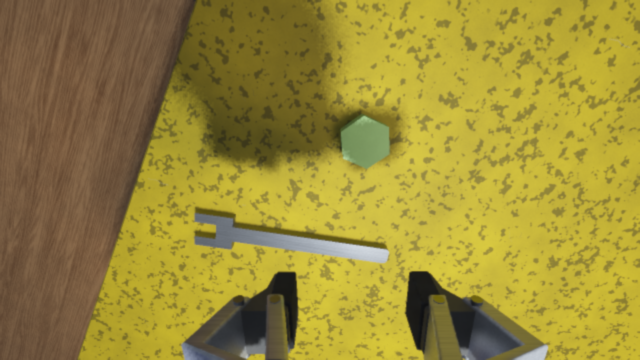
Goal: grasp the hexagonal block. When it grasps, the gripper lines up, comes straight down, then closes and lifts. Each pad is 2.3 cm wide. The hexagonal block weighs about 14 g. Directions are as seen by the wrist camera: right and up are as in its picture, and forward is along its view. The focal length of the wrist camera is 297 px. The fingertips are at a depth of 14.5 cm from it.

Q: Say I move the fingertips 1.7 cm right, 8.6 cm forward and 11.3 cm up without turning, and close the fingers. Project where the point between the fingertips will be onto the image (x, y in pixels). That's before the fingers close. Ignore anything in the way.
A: (361, 105)

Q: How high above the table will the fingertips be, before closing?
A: 0.8 cm

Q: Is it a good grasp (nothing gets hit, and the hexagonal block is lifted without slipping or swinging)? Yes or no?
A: No

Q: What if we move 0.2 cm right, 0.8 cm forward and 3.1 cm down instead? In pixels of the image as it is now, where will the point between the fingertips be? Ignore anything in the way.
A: (354, 346)

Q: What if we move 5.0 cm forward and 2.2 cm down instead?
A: (343, 298)

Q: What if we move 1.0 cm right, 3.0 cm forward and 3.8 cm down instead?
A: (363, 338)

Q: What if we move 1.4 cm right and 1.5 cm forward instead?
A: (375, 282)
